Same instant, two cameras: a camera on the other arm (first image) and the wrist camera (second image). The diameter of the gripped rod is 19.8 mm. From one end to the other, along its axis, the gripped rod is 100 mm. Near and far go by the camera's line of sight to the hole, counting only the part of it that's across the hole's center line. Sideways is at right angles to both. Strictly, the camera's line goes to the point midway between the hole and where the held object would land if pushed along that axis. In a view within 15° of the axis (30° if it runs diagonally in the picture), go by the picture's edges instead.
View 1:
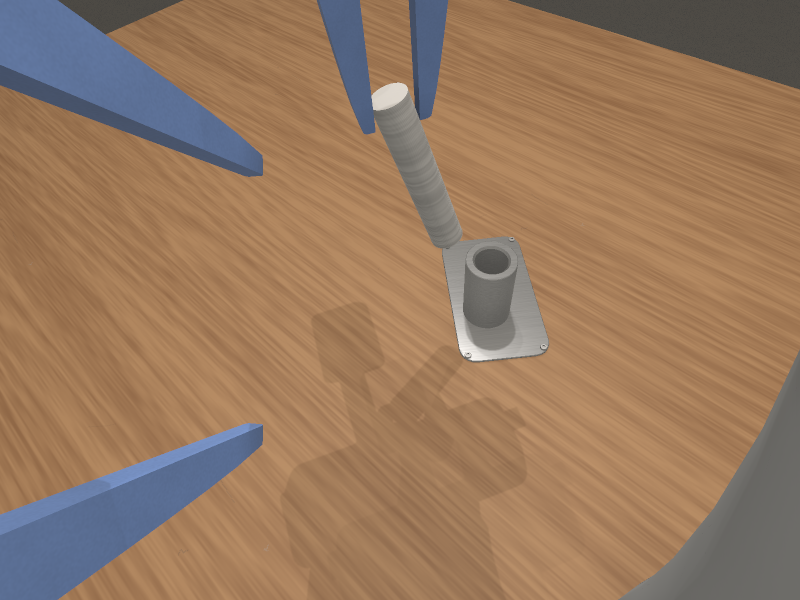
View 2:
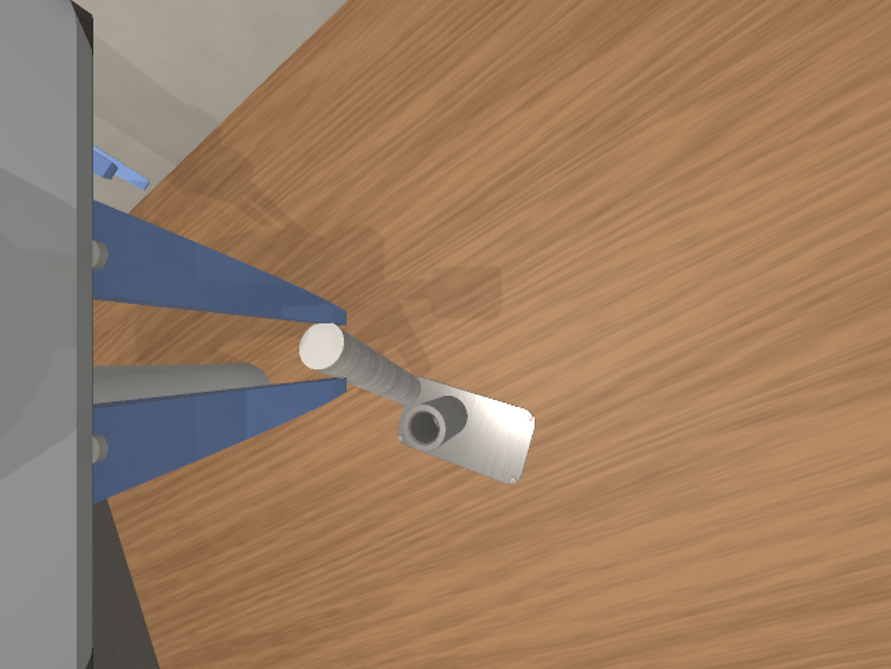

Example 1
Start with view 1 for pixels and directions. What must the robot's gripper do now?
Swing the gripped rod's tail end 16 degrees to the right and 3 degrees away from the viewer, pivoting on its leading end. Move the gripped rod 29.5 mm to the right and 12.3 mm away from the viewer. Then push it straight in.
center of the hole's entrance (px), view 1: (491, 259)
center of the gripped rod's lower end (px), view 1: (446, 235)
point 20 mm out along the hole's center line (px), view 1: (494, 239)
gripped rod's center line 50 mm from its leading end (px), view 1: (421, 175)
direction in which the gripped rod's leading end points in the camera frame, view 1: [0.34, 0.55, 0.76]
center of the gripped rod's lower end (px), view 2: (406, 389)
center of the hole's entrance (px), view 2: (423, 428)
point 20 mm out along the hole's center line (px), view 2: (412, 433)
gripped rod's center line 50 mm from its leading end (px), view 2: (374, 372)
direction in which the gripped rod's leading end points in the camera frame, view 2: [0.24, 0.27, 0.93]
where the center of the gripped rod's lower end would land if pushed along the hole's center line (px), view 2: (426, 384)
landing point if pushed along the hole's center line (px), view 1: (446, 271)

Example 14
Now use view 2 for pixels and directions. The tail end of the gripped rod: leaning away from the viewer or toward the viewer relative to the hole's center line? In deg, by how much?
toward, 10 degrees
